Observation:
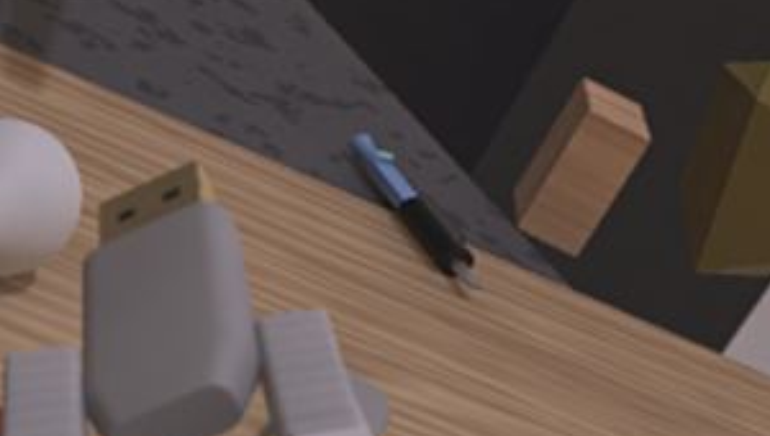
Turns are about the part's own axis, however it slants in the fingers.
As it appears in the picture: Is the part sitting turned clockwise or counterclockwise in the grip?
counterclockwise
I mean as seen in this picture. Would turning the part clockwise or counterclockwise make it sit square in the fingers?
clockwise
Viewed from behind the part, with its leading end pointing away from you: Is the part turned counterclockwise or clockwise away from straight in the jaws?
counterclockwise
